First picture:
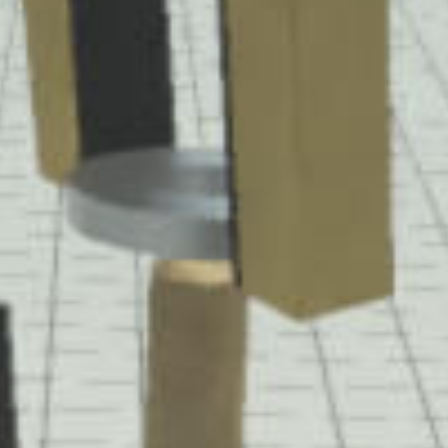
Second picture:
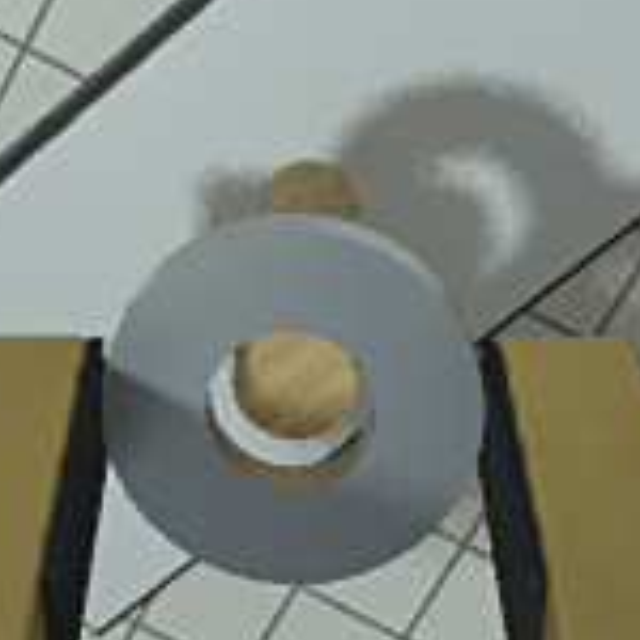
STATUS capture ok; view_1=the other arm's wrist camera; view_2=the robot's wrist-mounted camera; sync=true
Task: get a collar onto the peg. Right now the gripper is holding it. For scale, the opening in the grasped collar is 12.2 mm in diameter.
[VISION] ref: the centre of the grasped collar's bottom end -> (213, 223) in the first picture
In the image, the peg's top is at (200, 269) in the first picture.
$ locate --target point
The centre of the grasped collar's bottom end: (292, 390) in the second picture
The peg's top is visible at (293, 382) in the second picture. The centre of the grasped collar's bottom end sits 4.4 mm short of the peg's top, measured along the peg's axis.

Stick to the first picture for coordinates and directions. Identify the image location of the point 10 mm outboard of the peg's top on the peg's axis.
(204, 165)
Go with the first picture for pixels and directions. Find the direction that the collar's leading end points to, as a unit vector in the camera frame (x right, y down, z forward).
[-0.04, 0.98, 0.19]
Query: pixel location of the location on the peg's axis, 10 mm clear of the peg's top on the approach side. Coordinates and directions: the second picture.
(288, 435)
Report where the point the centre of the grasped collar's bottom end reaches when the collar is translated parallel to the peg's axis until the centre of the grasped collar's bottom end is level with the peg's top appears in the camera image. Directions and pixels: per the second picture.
(294, 368)
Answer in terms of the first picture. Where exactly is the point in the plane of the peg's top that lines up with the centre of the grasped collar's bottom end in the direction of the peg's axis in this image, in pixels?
(211, 268)
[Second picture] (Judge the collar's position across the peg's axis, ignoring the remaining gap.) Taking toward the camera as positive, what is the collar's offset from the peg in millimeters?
1.2 mm
